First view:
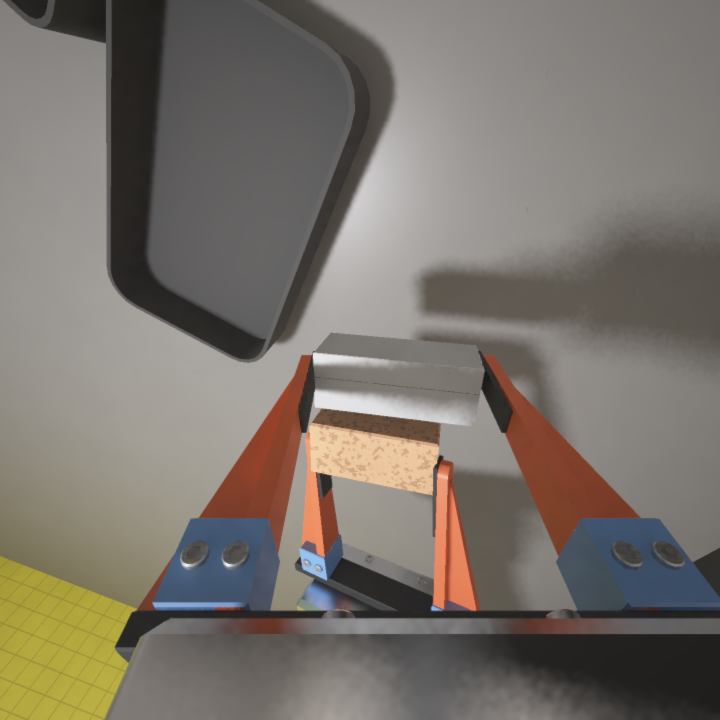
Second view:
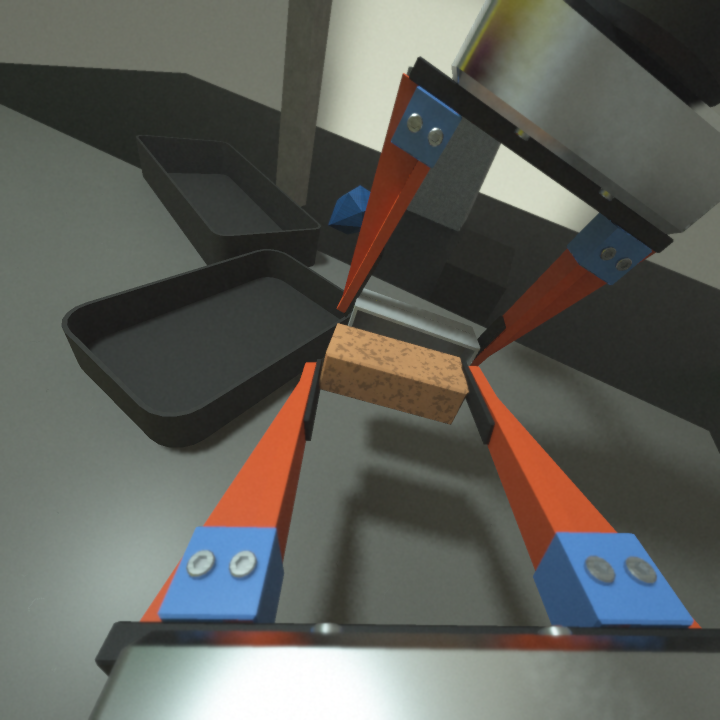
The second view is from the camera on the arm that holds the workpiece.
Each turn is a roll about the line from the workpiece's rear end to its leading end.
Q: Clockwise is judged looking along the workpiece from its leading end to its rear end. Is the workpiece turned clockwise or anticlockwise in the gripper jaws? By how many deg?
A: Anticlockwise, 13.2 degrees
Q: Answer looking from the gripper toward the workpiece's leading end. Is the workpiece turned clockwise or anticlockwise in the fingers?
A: Clockwise
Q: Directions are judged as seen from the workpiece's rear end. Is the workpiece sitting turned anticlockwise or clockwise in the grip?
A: Clockwise
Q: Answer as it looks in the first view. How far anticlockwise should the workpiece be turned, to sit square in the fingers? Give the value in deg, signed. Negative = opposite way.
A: -13.2
